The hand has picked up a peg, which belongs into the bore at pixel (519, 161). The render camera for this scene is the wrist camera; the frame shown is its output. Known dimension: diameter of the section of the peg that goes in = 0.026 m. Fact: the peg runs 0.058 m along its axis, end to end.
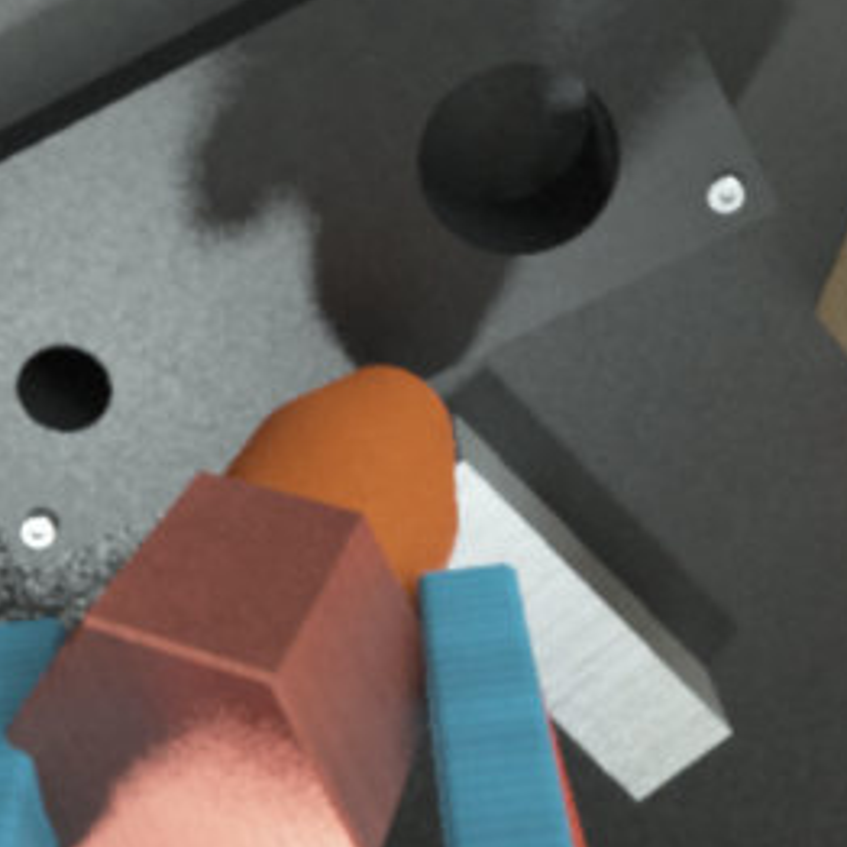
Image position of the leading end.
[389, 426]
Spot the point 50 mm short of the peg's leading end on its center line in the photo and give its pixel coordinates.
[217, 727]
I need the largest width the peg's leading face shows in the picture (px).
134 px
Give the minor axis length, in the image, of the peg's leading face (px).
108 px
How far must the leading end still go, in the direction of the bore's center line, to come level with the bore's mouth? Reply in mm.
10.4 mm
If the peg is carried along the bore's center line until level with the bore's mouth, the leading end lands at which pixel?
[386, 383]
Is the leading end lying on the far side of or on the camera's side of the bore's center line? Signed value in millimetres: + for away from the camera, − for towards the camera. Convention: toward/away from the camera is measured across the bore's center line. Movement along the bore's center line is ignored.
26.7
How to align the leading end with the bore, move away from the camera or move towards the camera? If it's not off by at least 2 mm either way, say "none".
towards
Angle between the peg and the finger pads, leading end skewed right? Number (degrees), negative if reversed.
20
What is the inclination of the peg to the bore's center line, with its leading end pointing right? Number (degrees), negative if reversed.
20
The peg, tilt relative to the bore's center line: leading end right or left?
right
